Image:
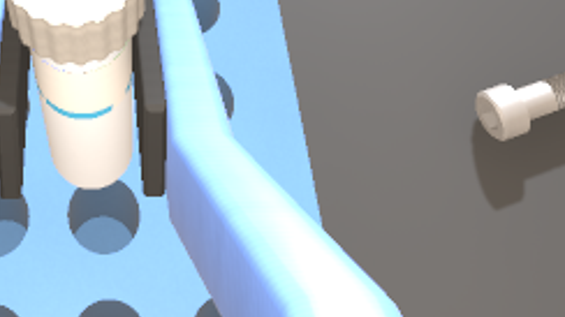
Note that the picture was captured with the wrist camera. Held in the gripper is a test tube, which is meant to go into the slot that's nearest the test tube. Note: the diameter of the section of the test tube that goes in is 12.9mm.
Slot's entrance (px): (103, 214)
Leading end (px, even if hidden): (91, 147)
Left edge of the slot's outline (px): (67, 213)
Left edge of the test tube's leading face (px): (54, 147)
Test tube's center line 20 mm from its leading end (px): (86, 94)
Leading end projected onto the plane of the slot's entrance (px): (92, 222)
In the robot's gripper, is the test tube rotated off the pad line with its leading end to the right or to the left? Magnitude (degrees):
2 deg right
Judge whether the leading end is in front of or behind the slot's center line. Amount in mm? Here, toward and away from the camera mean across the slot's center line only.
1.5 mm in front
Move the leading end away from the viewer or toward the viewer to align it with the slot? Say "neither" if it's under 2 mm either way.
neither
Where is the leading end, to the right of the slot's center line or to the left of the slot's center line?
Left
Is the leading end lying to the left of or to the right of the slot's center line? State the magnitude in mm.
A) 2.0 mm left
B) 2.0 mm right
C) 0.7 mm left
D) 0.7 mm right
A
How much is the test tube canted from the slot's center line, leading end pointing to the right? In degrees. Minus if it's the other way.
2
